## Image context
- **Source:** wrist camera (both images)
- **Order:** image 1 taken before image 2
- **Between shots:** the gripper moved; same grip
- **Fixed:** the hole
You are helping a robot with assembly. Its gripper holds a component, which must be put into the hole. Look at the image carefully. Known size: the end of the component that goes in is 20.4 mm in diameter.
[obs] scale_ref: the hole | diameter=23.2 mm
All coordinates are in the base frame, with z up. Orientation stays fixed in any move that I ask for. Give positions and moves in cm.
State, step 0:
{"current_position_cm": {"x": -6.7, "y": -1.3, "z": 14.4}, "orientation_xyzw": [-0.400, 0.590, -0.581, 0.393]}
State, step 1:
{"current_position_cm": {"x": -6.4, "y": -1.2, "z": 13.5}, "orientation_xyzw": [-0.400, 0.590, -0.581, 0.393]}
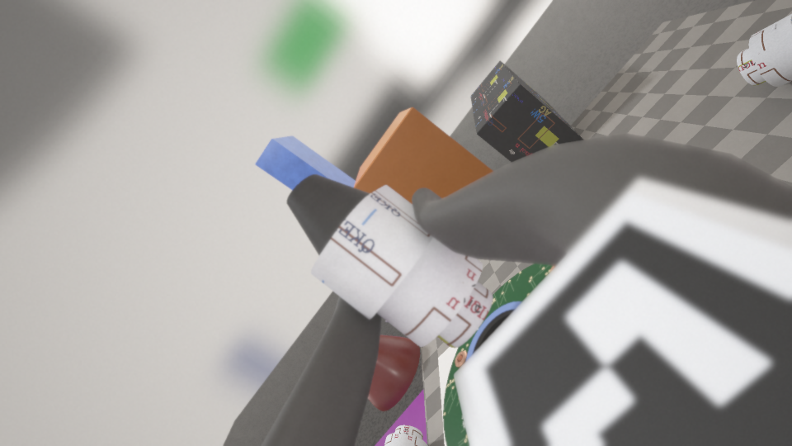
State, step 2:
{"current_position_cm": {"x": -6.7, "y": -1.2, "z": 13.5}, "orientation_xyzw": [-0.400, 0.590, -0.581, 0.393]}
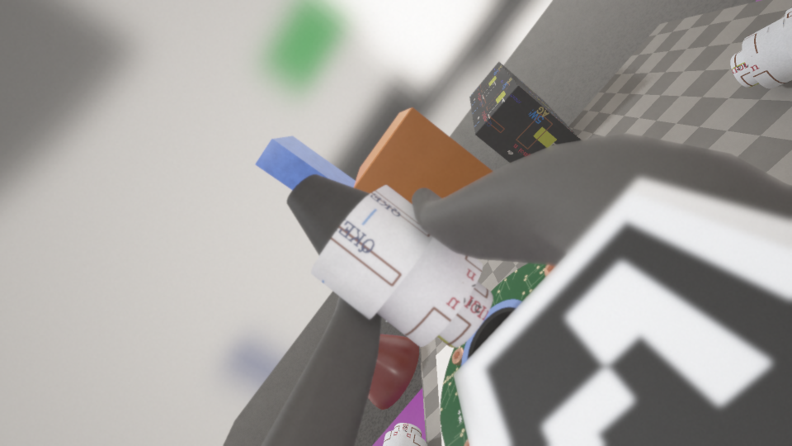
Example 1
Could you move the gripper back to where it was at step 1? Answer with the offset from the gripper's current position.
{"x": 0.3, "y": 0.0, "z": 0.0}
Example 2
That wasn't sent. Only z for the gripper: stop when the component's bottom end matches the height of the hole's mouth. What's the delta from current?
{"x": 0.0, "y": 0.0, "z": -1.2}
